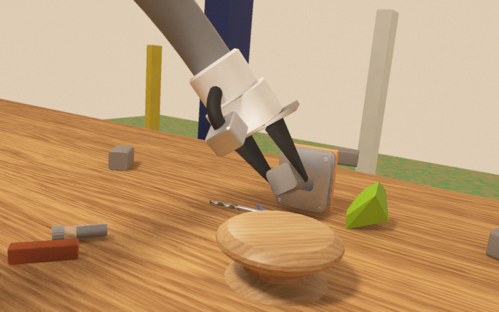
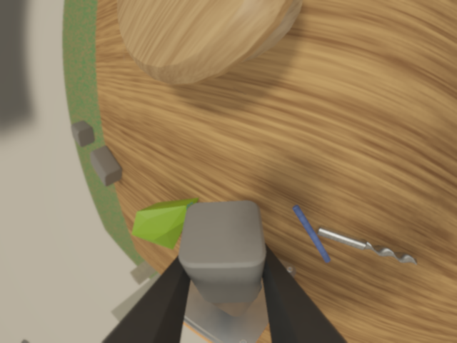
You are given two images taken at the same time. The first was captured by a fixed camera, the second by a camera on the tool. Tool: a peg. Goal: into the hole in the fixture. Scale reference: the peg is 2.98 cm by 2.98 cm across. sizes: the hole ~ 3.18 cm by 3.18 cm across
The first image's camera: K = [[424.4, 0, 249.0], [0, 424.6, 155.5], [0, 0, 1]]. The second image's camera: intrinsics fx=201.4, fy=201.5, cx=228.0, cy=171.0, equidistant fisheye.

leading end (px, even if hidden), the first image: (295, 177)
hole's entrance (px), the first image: (301, 177)
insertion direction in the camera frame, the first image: [0.43, -0.16, 0.89]
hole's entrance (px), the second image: (232, 289)
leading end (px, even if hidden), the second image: (230, 278)
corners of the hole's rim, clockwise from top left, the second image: (226, 262), (265, 283), (239, 320), (197, 293)
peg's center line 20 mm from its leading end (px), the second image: (227, 262)
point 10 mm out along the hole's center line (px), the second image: (232, 282)
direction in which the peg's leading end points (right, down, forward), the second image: [0.07, 0.79, 0.61]
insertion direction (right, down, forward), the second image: [-0.01, 0.87, 0.49]
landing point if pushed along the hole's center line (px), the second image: (229, 294)
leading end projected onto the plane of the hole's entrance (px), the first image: (301, 173)
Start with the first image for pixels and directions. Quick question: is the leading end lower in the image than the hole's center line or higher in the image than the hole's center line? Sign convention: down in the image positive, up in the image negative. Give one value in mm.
-4
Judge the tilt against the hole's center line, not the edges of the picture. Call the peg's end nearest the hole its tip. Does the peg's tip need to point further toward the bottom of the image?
No
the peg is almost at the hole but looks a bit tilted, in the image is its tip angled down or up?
its tip is angled down.
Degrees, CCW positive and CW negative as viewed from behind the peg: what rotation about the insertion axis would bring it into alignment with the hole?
-34°
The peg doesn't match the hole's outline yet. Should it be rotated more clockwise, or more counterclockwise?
It should be rotated more clockwise.
